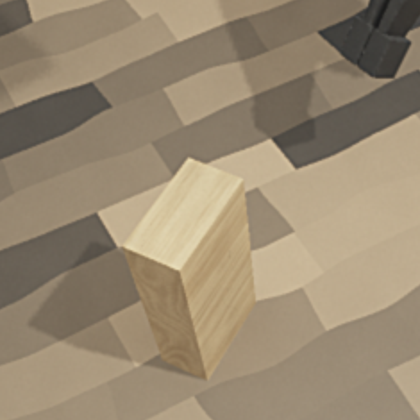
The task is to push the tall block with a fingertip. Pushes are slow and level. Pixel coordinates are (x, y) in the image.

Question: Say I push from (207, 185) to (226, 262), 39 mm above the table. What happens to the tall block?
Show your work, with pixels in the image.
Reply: In the image, it goes mostly down.
The center of mass is at (198, 278).
The push's line passes right of the center of mass.
Pushing down, right of the center of mass, turns it clockwise.
Answer: It slides, and turns clockwise by about 25° (seen from above).
